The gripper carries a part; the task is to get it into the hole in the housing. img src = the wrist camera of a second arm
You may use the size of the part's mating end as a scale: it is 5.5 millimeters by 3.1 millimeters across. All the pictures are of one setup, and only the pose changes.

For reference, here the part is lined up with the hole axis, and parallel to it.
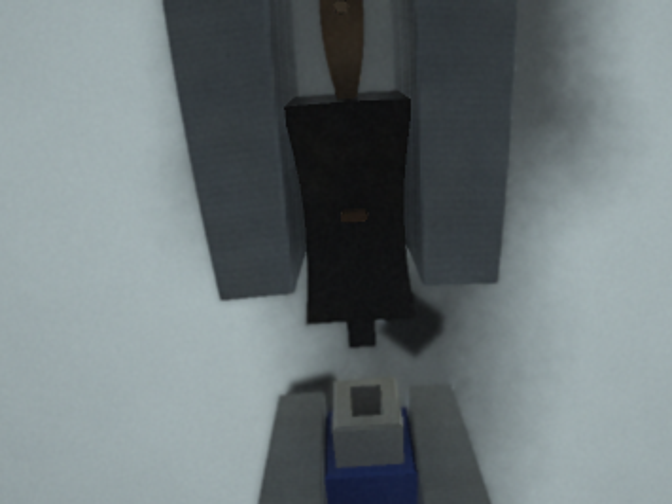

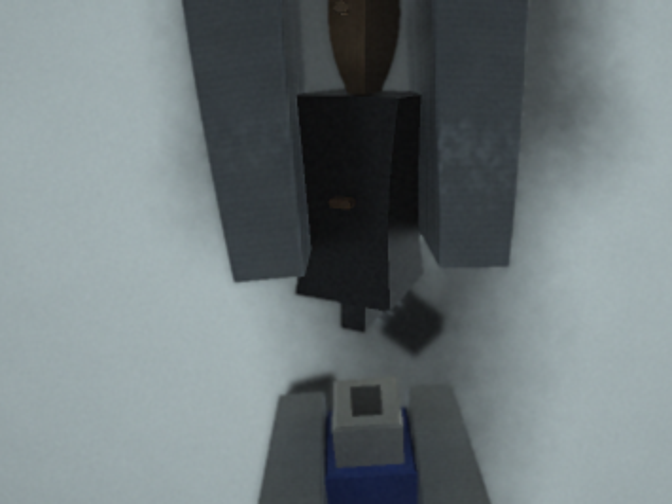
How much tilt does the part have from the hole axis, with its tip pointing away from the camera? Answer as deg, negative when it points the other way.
-0.4

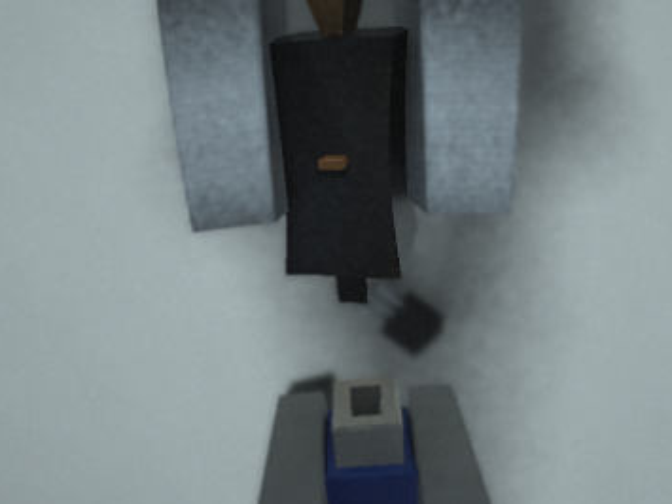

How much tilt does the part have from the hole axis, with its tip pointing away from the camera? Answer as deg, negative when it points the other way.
6.1

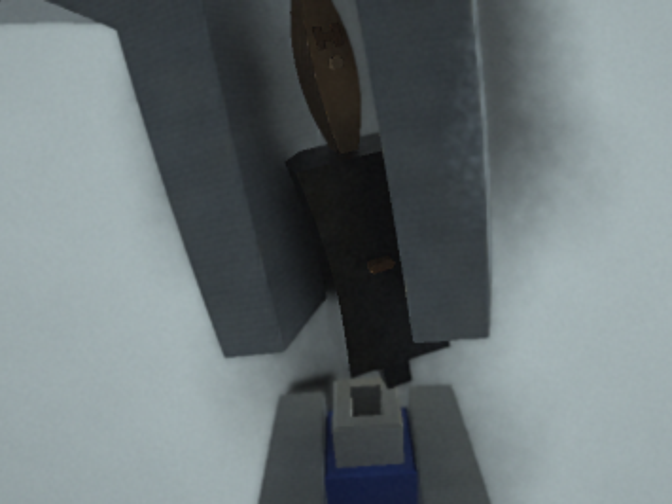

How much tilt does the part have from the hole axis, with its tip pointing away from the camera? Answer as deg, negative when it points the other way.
0.2

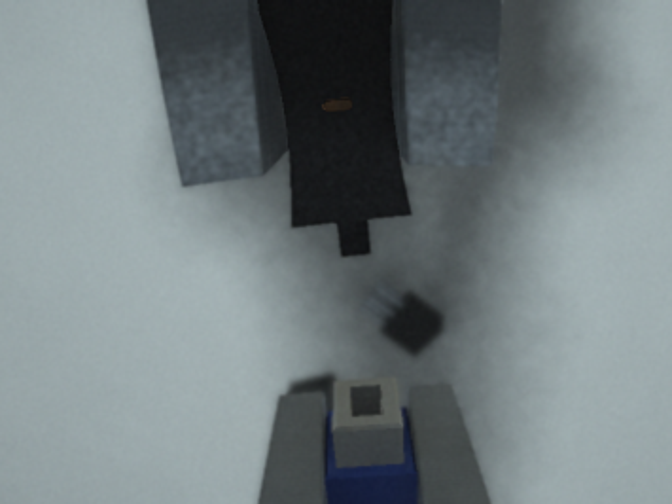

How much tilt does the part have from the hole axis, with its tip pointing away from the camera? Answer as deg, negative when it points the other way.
2.7
